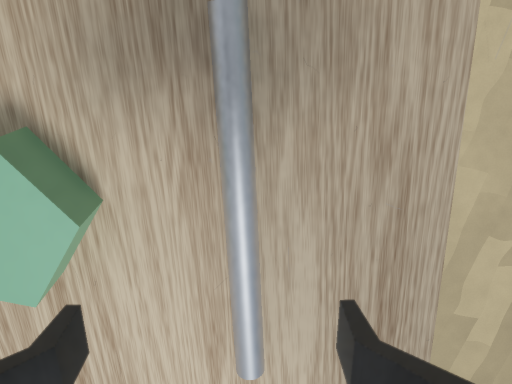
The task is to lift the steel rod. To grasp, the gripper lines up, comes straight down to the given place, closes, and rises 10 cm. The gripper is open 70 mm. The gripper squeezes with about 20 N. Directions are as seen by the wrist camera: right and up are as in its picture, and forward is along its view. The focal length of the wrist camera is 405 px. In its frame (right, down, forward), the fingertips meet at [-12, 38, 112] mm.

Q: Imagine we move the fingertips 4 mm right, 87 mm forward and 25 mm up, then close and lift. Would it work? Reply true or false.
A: true
